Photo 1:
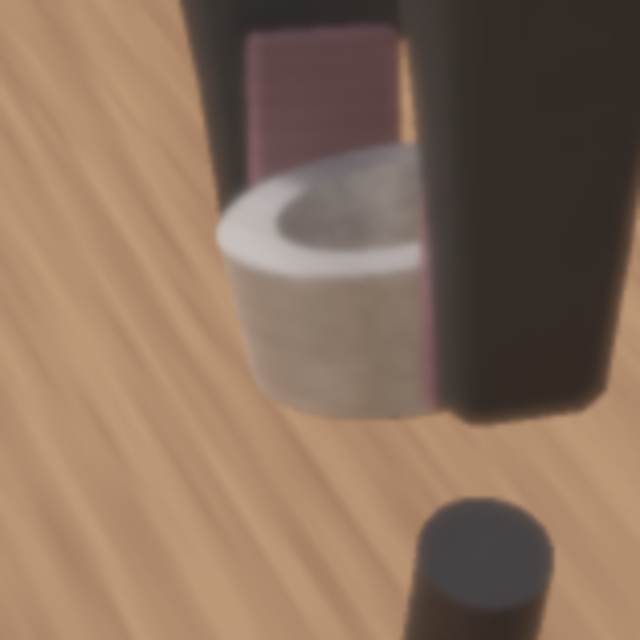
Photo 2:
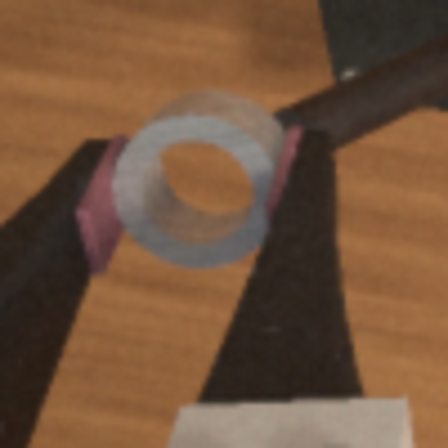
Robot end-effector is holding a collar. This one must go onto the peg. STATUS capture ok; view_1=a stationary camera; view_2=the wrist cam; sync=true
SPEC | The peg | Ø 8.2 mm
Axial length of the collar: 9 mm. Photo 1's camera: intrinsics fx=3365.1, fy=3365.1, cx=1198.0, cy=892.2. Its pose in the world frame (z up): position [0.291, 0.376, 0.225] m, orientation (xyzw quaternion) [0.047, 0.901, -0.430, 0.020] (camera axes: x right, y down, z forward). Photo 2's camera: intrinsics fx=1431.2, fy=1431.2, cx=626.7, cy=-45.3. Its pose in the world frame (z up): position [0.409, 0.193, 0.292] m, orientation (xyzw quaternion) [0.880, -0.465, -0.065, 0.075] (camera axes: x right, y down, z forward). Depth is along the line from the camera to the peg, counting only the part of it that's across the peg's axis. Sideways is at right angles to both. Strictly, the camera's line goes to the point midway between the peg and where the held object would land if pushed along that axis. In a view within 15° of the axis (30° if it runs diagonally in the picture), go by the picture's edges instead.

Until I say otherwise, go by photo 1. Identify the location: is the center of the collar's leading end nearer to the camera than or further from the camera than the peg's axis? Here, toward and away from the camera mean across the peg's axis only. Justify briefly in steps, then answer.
Photo 1: leading end at (422, 348), peg at (486, 552)
Photo 2: leading end at (215, 163), peg at (291, 138)
Let g be the gap along the axis, d the offset away from photo 1's camera, and s the offset to the right in photo 1
s ≈ -5.4 mm
In photo 1 it looks 10.5 mm out along the axis: 0.58 g + 0.81 d + 0.02 s = 10.5
In photo 2 it looks 9.0 mm out along the axis: 0.76 g - 0.27 d + 0.59 s = 9.0
Solving: g = 16.5 mm, d = 1.3 mm
Final answer: further
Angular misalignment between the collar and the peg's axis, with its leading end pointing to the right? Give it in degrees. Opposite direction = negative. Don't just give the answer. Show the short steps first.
Leading end at (422, 348)
10 mm back along its center line: (384, 180)
If it were straight, that would be at (439, 232)
The difference has a component of 64.2 px to the left
At about 19.17 px/mm, that's 64.2 / 19.17 = 3.3 mm
Its back end leans asin(3.3 / 10) = 19° that way, so its leading end points to the right
Final answer: 19
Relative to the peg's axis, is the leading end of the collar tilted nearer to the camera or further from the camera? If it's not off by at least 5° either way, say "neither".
nearer
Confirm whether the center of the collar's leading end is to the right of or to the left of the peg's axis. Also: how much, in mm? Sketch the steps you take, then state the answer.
Leading end at (422, 348), peg at (486, 552)
Gap along the axis ≈ 16.5 mm
Pushed straight on, it lands at (397, 520)
Its miss has a component of 93.1 px to the left
Scale that way ≈ 17.09 px/mm
Offset = 93.1 / 17.09 = 5.4 mm
Final answer: 5.4 mm left
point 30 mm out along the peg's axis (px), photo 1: (546, 227)
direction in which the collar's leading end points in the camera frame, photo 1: [0.08, 0.83, 0.56]
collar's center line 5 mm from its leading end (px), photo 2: (204, 180)
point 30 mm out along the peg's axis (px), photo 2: (102, 229)
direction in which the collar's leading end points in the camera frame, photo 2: [-0.03, -0.24, 0.97]
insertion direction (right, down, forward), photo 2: [0.51, -0.23, 0.83]
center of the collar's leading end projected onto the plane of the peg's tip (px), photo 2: (313, 117)
